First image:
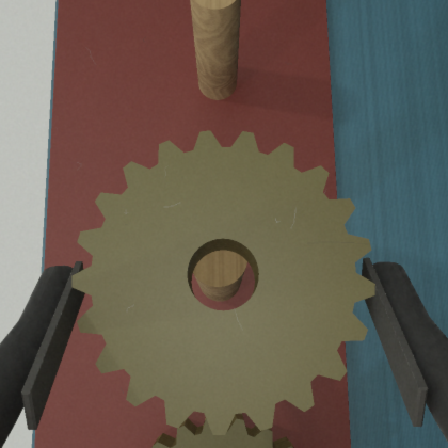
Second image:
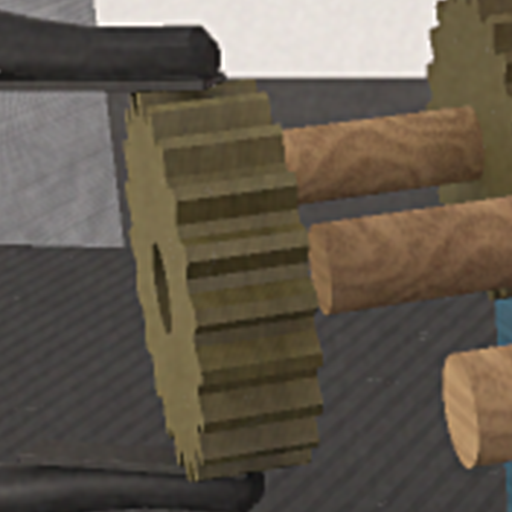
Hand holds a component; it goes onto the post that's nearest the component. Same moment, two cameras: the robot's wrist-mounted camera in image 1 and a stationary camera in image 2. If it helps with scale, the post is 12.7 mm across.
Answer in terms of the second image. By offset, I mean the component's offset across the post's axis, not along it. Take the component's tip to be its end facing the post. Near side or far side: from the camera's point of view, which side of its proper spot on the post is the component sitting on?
Far side
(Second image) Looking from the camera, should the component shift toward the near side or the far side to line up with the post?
Near side
